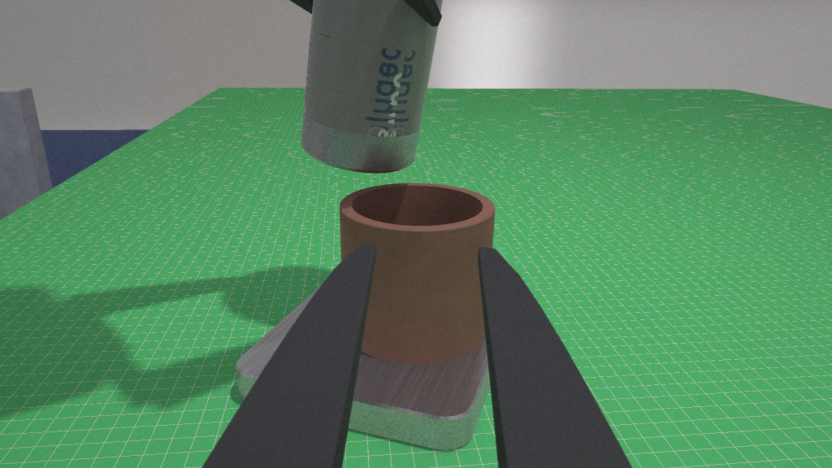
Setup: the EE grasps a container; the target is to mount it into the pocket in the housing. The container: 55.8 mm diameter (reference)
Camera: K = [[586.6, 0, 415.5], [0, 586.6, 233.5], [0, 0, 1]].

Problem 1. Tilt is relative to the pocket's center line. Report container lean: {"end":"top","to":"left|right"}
{"end":"top","to":"right"}
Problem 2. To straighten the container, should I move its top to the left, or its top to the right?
Top to the left
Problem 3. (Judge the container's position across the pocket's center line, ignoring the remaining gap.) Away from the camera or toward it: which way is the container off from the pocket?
away
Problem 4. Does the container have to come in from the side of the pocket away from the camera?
Yes
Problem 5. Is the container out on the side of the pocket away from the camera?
Yes
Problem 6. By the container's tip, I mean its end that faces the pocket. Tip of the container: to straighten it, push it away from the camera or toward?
Toward
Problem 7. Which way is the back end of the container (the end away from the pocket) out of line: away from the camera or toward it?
Toward it
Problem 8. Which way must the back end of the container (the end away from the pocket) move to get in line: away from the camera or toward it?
Away from the camera
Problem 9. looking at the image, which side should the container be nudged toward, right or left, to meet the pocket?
right
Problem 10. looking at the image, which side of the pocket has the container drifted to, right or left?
left
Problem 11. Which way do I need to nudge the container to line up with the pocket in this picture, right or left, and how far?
Right, 27.7 mm
